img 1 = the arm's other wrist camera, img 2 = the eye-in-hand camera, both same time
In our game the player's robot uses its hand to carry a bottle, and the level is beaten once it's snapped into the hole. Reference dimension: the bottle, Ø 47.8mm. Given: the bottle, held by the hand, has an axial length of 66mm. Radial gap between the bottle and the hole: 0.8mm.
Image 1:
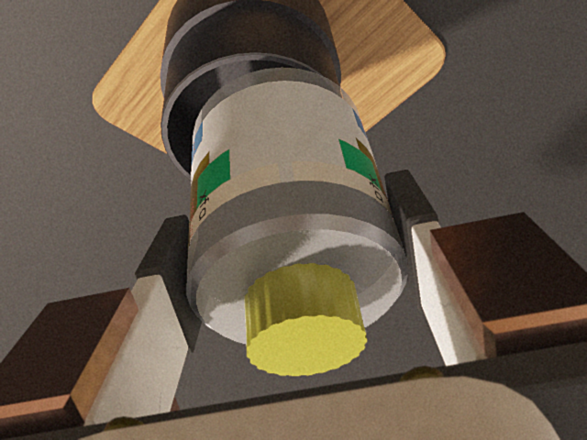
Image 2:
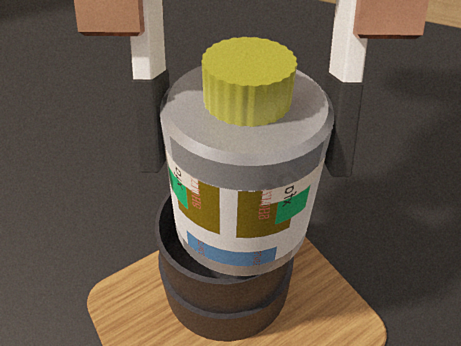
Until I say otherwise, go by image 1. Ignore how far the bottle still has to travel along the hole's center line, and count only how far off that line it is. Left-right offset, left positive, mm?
-6 mm

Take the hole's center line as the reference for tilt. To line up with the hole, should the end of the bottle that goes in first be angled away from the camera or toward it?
toward
